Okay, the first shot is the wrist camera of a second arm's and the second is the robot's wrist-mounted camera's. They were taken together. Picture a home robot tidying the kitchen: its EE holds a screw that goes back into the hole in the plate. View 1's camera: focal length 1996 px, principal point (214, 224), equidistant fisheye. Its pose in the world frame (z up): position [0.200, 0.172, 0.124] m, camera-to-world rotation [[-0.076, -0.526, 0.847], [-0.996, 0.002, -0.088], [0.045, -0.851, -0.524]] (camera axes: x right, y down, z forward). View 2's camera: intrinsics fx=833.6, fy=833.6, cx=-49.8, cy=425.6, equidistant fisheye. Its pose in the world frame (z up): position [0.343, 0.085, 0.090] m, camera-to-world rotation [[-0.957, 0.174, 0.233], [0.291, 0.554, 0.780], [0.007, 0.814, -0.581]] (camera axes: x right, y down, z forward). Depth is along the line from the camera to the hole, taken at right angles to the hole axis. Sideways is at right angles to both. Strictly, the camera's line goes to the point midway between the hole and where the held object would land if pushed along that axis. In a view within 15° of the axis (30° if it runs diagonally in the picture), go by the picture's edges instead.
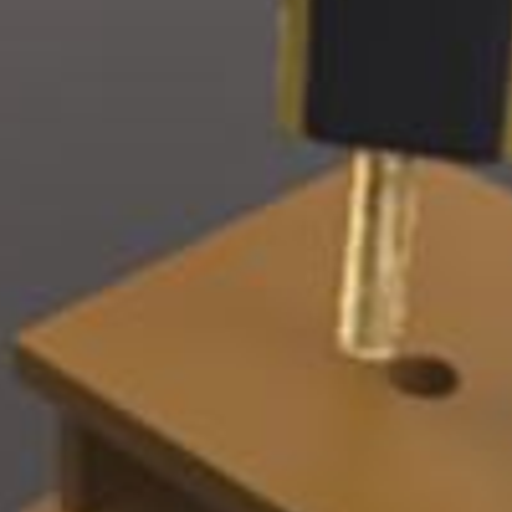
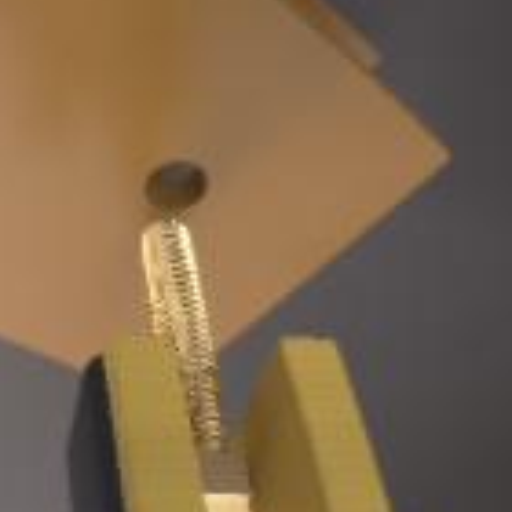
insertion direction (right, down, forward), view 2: [-0.01, -0.81, 0.58]

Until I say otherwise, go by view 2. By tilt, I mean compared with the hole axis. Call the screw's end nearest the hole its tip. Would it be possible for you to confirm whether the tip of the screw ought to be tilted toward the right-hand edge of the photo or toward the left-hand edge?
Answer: It ought to be tilted toward the left-hand edge.

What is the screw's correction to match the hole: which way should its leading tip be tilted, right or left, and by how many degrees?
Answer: Left, 3 degrees
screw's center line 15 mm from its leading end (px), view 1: (385, 189)
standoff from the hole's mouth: 2.0 mm
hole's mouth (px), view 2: (176, 186)

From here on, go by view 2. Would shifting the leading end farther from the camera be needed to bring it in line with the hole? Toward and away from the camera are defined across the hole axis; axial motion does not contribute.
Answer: no

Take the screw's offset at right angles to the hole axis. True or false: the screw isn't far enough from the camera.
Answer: False

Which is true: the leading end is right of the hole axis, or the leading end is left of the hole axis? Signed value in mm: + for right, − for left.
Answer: -2.6

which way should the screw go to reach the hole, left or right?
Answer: right
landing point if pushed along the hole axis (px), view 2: (161, 223)
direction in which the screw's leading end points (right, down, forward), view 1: [-0.06, 0.88, 0.47]
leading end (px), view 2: (165, 236)
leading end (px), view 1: (368, 344)
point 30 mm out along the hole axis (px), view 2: (246, 433)
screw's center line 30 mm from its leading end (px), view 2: (205, 489)
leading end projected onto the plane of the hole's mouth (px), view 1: (366, 363)
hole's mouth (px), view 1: (423, 376)
